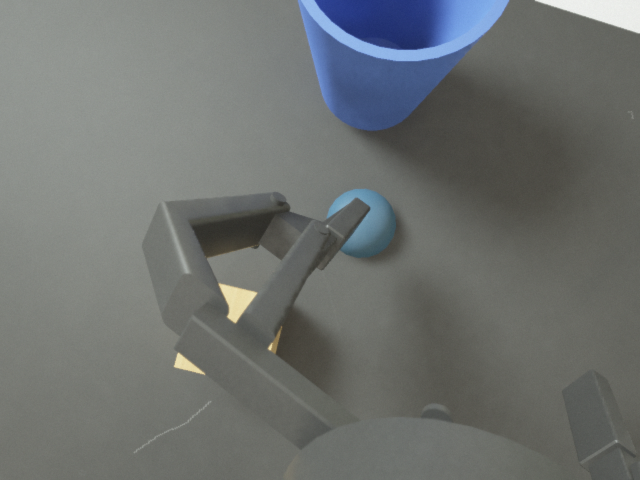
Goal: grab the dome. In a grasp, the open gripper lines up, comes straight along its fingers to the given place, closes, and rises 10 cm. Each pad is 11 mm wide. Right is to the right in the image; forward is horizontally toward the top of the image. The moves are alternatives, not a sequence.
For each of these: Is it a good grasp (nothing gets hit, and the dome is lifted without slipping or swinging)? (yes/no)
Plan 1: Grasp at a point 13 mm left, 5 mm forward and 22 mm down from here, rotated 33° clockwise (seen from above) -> no
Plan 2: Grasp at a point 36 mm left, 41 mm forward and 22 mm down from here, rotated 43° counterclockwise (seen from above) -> no
